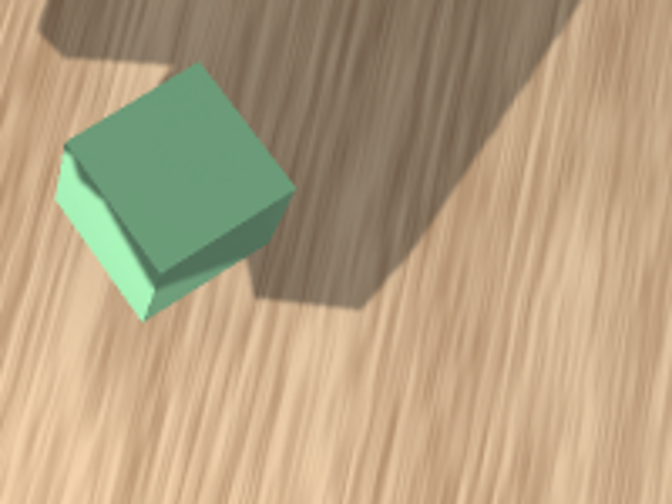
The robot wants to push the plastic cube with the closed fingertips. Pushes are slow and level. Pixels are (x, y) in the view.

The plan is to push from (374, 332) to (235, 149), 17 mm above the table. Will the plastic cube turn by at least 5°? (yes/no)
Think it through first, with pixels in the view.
In the view, it goes mostly up.
The center of mass is at (170, 194). Projected to the push's height, it's at (173, 183).
The push's line passes right of the center of mass.
Pushing up, right of the center of mass, turns it counterclockwise.
Answer: yes
